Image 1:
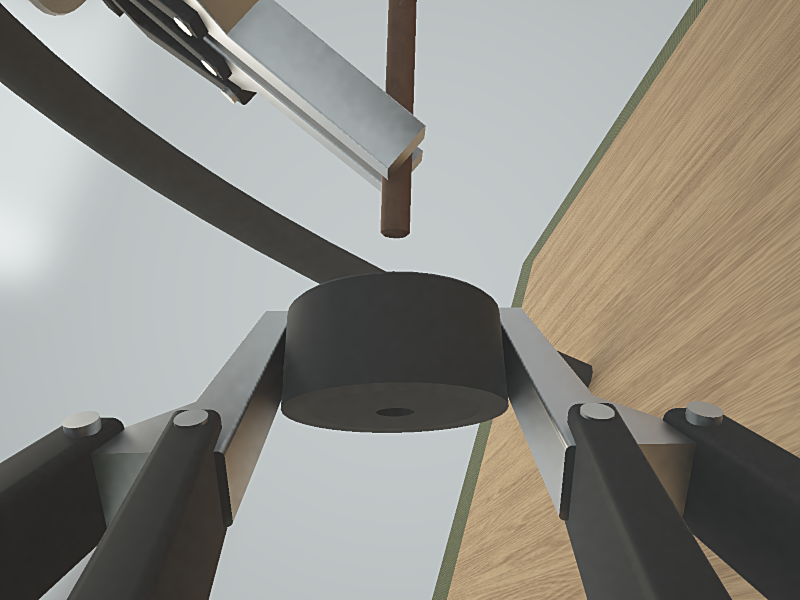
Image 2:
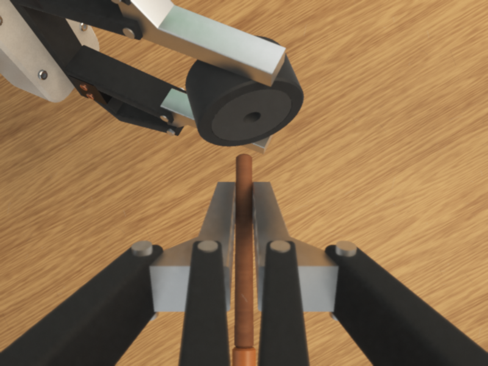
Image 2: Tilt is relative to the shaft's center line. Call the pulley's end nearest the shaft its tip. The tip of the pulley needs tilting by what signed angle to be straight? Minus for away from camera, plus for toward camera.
-3°
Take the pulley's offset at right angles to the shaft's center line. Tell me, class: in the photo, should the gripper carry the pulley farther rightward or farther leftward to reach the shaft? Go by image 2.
It should carry it farther leftward.
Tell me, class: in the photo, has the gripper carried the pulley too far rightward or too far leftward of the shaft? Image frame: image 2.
It has carried it too far rightward.
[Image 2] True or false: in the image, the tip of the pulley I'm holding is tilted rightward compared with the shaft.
True
